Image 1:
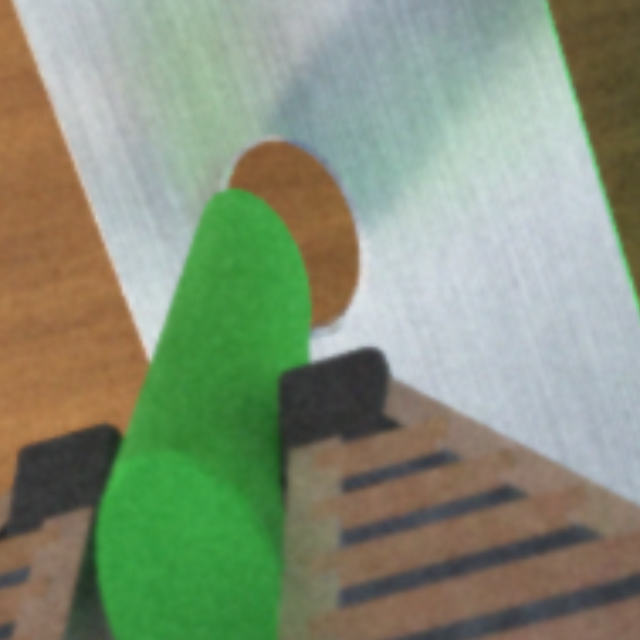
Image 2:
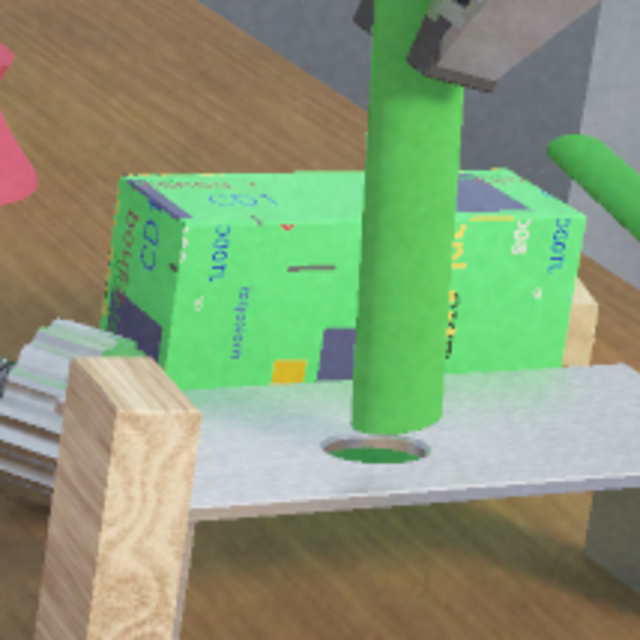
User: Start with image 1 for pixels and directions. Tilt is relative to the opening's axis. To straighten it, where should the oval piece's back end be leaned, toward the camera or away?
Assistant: It should be leaned away from the camera.
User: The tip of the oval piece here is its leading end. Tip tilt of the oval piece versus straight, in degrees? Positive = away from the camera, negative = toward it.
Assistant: +7°
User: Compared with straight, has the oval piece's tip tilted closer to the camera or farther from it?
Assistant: Farther from the camera.
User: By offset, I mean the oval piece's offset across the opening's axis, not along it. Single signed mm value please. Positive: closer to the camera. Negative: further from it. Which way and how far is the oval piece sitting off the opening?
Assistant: -1.0
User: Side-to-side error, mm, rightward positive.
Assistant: -4.6 mm
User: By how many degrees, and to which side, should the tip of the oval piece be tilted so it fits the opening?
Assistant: 3° to the left
